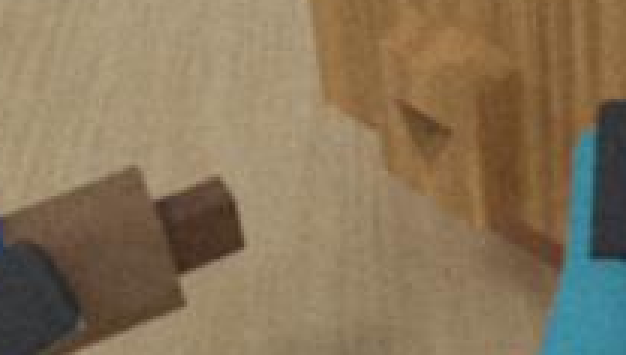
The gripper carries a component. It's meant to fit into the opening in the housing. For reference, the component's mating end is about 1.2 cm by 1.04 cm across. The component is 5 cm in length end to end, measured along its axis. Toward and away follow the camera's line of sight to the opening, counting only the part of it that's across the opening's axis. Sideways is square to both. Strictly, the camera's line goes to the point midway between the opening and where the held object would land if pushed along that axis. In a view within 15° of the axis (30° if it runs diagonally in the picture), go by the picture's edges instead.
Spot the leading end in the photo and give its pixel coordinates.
[233, 206]
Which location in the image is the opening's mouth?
[424, 134]
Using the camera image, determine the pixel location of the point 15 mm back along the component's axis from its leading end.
[132, 246]
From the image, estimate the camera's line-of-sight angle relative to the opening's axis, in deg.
60.5°
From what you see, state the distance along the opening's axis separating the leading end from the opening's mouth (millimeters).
31 mm
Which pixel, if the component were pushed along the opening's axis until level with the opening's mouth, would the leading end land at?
[393, 109]
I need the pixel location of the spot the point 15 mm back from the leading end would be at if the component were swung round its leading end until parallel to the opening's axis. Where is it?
[145, 260]
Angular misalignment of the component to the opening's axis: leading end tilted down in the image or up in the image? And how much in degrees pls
Down, 10.4°
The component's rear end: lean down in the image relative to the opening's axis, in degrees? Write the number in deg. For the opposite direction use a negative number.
-10.4
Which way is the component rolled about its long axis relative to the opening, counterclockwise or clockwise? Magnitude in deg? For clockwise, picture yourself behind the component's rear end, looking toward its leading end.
Counterclockwise, 18.3°
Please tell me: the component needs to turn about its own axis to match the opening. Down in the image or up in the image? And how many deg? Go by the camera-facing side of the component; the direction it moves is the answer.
Down, 18.3°
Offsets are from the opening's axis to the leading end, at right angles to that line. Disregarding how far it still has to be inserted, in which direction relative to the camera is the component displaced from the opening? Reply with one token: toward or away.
away
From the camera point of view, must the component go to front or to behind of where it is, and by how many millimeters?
To front, 5 mm
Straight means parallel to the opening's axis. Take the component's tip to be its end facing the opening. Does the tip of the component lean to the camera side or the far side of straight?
It leans to the camera side, by 16.9°.
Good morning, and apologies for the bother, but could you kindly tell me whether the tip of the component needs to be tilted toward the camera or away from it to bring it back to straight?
Away
